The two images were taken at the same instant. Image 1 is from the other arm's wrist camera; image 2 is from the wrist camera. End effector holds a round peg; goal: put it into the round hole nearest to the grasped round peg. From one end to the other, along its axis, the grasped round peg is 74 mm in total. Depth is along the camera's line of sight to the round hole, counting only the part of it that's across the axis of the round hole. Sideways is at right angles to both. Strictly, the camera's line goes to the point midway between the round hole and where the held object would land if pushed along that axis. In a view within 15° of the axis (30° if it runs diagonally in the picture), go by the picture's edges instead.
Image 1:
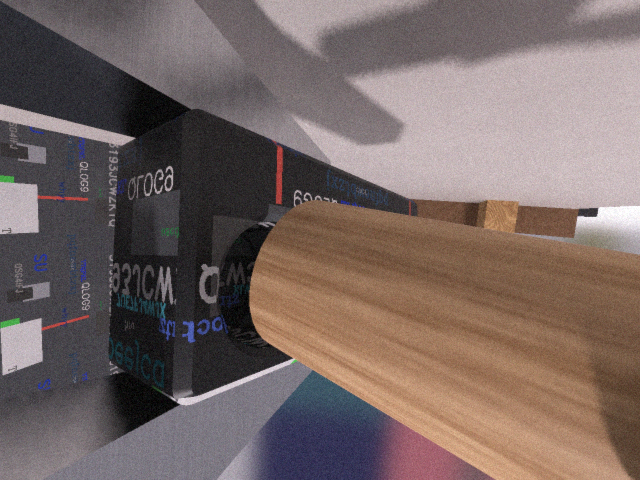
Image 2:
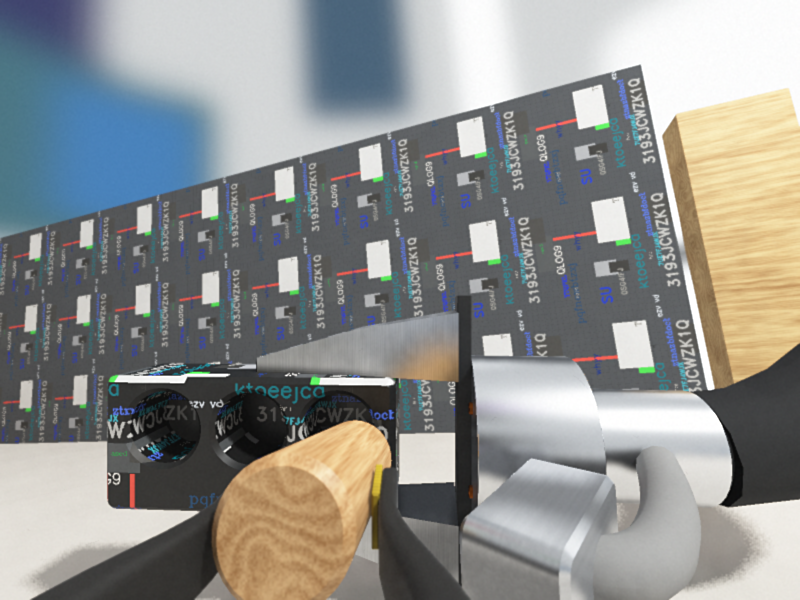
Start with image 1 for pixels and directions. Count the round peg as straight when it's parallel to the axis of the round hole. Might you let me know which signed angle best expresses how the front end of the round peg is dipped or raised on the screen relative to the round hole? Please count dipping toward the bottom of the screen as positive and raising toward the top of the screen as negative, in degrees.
-13.0°

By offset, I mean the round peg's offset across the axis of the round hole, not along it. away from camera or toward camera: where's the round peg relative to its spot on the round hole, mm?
toward camera, 10.4 mm

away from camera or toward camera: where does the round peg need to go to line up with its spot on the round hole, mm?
away from camera, 10.4 mm

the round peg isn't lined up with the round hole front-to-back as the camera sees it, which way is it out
forward, toward the camera

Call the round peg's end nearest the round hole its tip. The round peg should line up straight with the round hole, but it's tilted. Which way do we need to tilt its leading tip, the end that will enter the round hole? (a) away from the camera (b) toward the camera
a

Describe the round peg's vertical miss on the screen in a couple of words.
Too far up
